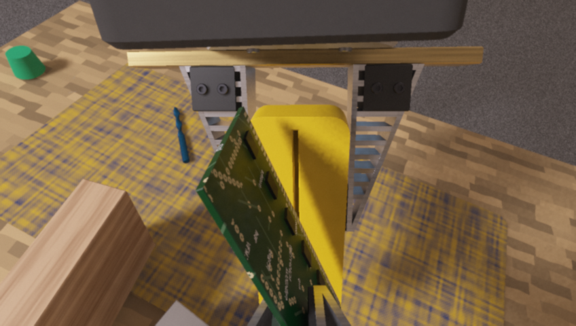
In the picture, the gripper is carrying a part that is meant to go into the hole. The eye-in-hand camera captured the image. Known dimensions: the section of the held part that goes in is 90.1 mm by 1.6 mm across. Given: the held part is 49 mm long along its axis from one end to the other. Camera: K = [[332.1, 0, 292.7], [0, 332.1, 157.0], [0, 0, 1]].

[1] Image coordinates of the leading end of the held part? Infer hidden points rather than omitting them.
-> [297, 219]
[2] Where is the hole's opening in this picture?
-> [297, 236]
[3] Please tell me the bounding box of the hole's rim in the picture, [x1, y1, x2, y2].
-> [292, 135, 300, 313]
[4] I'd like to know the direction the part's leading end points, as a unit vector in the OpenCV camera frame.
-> [0.01, -0.43, 0.90]
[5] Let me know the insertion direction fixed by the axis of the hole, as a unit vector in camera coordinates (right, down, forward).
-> [0.06, -0.41, 0.91]
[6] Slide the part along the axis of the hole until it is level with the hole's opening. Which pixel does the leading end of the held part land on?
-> [298, 204]
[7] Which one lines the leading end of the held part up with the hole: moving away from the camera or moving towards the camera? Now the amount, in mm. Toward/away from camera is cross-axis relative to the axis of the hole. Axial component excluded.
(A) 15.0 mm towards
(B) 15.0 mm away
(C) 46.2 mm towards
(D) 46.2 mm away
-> B
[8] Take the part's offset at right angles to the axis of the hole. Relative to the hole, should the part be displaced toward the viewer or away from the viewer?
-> Away from the viewer
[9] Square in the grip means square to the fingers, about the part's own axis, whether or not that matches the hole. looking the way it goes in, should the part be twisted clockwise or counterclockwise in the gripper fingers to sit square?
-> clockwise
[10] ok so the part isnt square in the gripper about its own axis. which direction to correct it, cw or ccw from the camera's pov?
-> cw
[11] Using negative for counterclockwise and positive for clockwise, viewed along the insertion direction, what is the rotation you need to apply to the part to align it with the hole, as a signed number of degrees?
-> +21°
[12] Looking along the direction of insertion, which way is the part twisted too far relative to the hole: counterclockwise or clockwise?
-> counterclockwise
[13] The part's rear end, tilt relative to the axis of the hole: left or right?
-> right
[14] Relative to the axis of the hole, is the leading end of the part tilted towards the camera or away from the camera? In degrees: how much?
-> towards, 1°
